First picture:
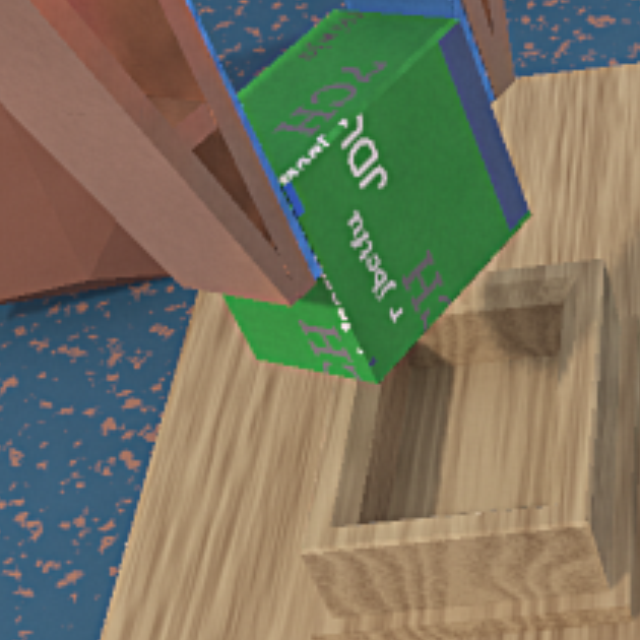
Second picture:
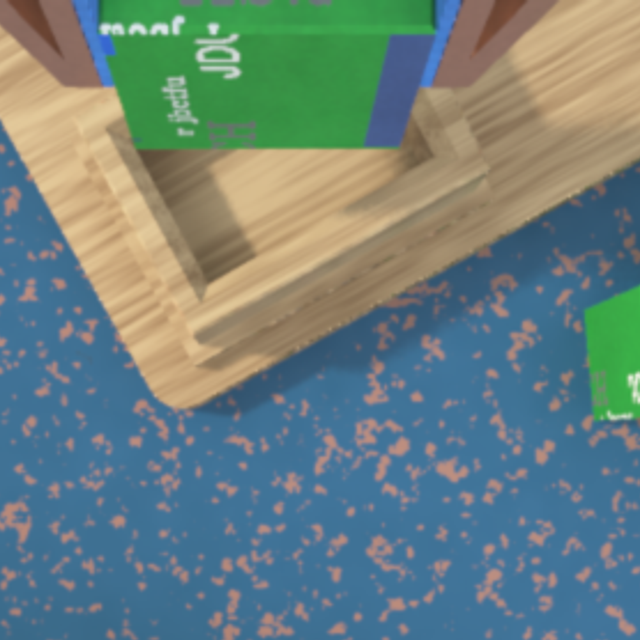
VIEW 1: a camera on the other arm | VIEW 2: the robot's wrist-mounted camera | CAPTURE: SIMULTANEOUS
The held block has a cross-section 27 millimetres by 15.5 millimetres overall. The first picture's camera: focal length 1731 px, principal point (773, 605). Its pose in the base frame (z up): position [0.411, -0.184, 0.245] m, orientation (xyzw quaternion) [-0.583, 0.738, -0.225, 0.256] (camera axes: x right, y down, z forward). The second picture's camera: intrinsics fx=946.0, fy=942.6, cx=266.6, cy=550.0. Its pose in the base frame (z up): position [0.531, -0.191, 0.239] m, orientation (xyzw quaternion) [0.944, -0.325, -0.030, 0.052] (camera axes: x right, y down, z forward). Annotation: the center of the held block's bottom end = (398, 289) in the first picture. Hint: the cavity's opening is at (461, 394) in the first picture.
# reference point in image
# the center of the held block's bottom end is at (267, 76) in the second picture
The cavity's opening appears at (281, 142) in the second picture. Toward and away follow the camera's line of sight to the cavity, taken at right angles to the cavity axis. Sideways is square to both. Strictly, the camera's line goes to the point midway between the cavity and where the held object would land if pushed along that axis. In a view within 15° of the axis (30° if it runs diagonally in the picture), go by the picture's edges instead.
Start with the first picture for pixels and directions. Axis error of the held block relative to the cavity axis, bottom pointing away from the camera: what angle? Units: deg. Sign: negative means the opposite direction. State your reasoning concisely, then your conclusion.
Bottom at (398, 289)
20 mm back along its center line: (319, 113)
If it were straight, that would be at (336, 119)
The difference has a component of 12.4 px further from the camera
At about 6.07 px/mm, that's 12.4 / 6.07 = 2.0 mm
Its rear end leans asin(2.0 / 20) = 6° that way, so its bottom points nearer to the camera
Answer: -6
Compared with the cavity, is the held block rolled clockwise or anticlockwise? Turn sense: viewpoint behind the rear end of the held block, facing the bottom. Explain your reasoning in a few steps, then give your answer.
Across its bottom, its midline runs from (320, 372) to (470, 213)
Matched to the cavity, that would run from (380, 371) to (415, 215)
So it's rolled about 29° clockwise
Answer: Clockwise
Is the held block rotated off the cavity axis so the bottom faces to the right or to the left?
Right
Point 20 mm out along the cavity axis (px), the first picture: (409, 245)
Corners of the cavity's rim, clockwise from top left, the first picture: (387, 307), (559, 288), (543, 492), (352, 511)
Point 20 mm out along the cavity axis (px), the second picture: (279, 78)
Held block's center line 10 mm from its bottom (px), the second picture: (267, 22)
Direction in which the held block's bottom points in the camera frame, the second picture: [0.00, 0.00, 1.00]
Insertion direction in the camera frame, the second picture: [0.02, -0.12, 0.99]
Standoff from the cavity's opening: 15.0 mm
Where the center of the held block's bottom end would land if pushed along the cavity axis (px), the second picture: (270, 124)
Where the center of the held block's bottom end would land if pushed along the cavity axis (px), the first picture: (438, 398)
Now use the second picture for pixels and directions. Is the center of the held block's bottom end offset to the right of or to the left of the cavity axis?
Left
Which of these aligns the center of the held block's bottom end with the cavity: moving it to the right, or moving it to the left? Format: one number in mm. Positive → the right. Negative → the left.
+1.3
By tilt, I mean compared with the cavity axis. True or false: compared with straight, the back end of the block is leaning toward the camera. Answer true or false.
false
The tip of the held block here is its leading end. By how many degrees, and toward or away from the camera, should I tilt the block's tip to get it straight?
7 degrees, away from the camera.
